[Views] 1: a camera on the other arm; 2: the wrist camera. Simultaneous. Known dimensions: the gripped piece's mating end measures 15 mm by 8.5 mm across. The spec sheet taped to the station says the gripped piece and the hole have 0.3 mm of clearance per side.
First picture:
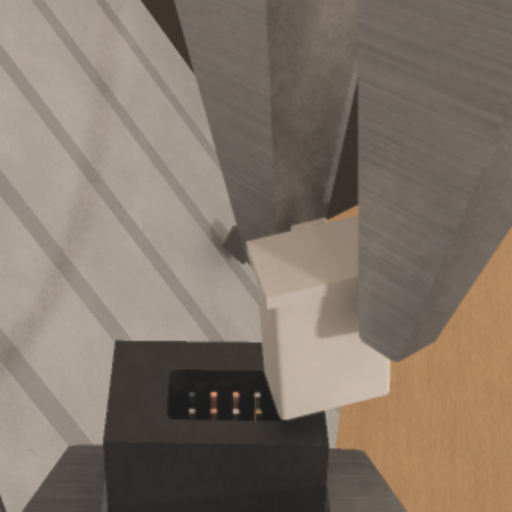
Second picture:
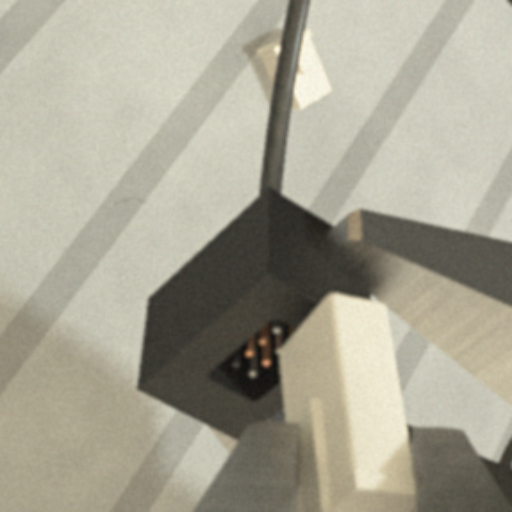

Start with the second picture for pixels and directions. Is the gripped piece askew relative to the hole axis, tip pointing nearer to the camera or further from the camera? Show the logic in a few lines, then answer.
Tip at (331, 327)
20 mm back along its center line: (350, 477)
If it were straight, that would be at (337, 462)
The difference has a component of 18.3 px further from the camera
At about 5.3 px/mm, that's 18.3 / 5.3 = 3.5 mm
Its rear end leans asin(3.5 / 20) = 10° that way, so its tip points nearer to the camera
So: Nearer
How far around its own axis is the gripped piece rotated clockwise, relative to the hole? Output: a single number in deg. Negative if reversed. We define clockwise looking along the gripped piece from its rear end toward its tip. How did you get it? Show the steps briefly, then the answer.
Across its tip, its midline runs from (302, 322) to (359, 333)
Matched to the hole, that would run from (306, 318) to (355, 337)
So it's rolled about 13° anticlockwise
So: -13
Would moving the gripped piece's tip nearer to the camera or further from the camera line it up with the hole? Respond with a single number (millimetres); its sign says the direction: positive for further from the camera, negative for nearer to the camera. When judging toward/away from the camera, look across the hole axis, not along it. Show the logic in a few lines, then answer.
The second picture: tip at (331, 327), hole at (264, 361)
The first picture: tip at (325, 381), hole at (224, 394)
Let g be the gap along the axis, d the offset away from the second picture's camera, and s the offset to the right in the second picture
s ≈ 9.0 mm
In the second picture it looks -4.3 mm out along the axis: 0.77 g + 0.64 d - 0.02 s = -4.3
In the first picture it looks 2.0 mm out along the axis: 0.7 g - 0.47 d - 0.54 s = 2.0
Solving: g = 3.0 mm, d = -10.1 mm
So: 10.1
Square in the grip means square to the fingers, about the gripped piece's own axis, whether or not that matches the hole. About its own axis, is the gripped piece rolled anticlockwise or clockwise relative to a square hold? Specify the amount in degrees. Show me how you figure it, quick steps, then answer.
Across its tip, its midline runs from (302, 322) to (359, 333)
Square in the fingers, that would run from (299, 331) to (363, 324)
So it's rolled about 28° clockwise
So: Clockwise, 28°
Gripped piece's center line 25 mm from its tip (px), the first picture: (322, 256)
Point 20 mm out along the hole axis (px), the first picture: (225, 279)
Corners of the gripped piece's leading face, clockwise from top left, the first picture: (263, 368), (368, 342), (391, 394), (281, 422)
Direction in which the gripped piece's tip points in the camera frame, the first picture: [0.11, 0.79, 0.61]
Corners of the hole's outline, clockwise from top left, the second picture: (203, 376), (274, 316), (326, 345), (254, 403)
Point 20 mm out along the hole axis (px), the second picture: (262, 492)
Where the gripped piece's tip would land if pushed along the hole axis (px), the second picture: (330, 309)
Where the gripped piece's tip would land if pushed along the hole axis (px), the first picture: (324, 398)
